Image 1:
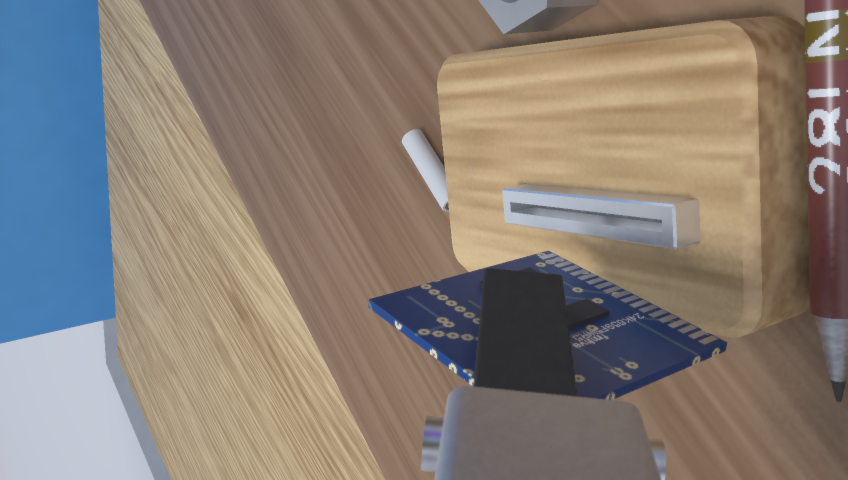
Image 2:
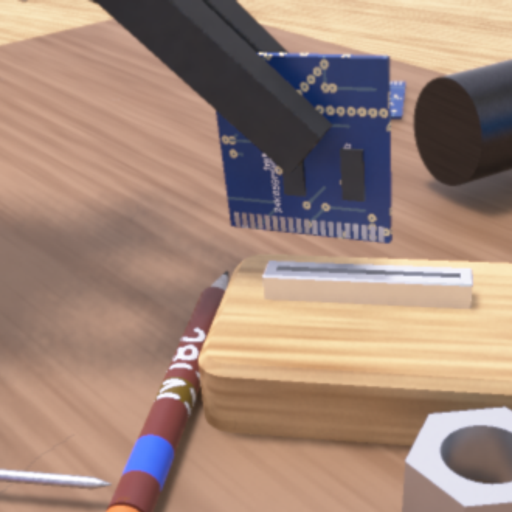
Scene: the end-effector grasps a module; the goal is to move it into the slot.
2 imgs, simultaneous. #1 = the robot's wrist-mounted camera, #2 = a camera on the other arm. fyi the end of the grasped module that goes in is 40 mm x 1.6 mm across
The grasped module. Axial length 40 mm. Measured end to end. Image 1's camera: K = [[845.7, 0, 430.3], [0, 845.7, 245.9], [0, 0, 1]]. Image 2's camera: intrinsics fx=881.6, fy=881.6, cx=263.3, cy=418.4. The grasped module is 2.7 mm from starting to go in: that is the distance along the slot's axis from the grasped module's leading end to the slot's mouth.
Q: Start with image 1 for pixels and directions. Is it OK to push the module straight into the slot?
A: No. Swing the module's back end 3° further from the camera, pivoting on its leading end. Roll it 15° anticlockwise, as seen from its back end. Shift the module 16.1 mm toward the top of the picture and 10.3 mm further from the camera. Then slide it straight in.
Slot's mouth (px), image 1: (578, 215)
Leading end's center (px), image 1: (629, 295)
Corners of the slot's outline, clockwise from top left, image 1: (510, 201), (661, 219), (662, 232), (510, 212)
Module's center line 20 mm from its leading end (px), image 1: (543, 324)
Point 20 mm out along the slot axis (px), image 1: (491, 235)
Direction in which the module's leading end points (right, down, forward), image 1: [0.81, -0.20, 0.56]
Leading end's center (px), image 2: (308, 233)
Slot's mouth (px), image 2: (367, 271)
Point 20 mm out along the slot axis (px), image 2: (369, 186)
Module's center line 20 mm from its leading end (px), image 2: (302, 150)
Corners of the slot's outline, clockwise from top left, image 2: (277, 265), (460, 273), (460, 278), (276, 270)
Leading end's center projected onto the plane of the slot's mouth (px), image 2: (308, 244)
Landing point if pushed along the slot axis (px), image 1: (640, 292)
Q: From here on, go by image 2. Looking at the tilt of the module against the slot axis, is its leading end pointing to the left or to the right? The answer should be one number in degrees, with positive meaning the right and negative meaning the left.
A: 3
